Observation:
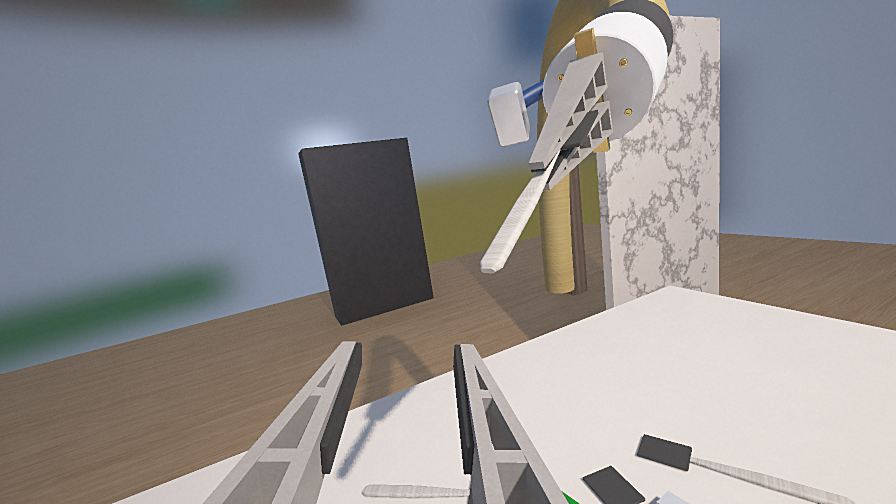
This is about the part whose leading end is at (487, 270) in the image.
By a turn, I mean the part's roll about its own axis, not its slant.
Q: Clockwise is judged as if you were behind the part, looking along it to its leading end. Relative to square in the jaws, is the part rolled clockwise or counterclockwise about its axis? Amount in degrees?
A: Clockwise, 5°
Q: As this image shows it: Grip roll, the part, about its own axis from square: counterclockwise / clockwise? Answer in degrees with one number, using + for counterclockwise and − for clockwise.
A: 5
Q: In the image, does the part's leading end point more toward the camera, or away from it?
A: Toward
